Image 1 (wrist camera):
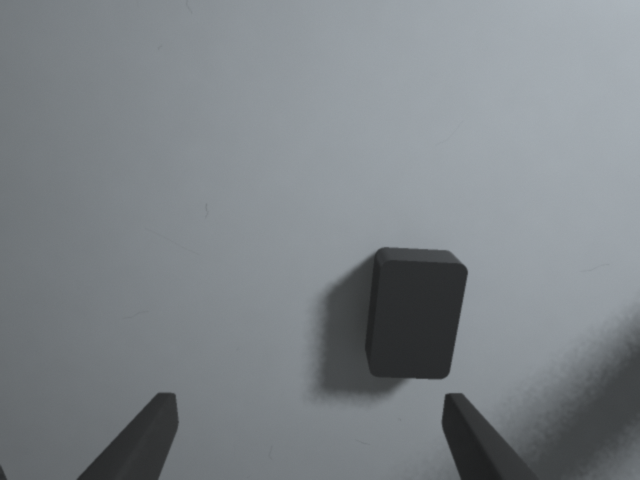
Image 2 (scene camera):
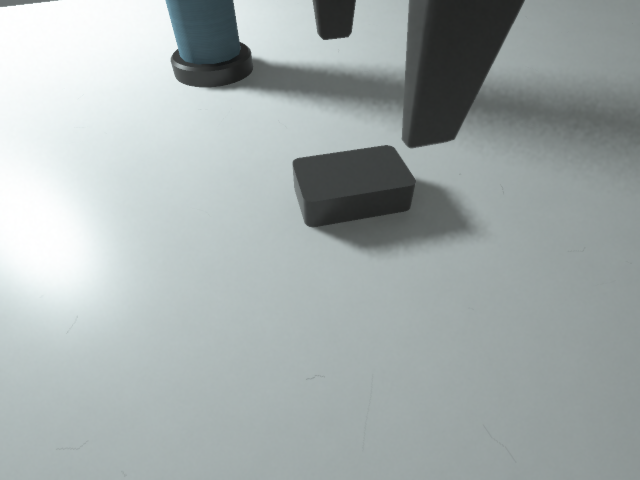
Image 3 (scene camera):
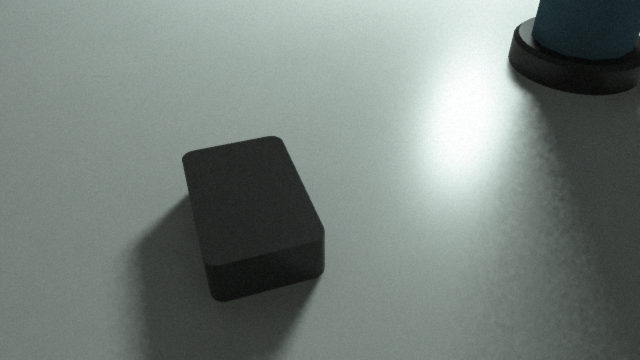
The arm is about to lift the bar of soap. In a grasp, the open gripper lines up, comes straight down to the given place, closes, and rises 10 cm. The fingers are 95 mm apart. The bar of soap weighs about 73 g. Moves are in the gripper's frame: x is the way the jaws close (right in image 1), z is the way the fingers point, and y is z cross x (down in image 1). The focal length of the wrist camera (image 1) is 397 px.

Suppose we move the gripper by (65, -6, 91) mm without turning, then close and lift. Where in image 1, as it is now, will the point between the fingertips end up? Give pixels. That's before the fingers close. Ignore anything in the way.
(425, 289)

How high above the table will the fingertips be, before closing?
27 mm

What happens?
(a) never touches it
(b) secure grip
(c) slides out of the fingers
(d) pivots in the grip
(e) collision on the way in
a

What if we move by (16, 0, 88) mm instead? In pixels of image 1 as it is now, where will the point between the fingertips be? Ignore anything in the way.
(340, 300)

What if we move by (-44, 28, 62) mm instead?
(227, 369)
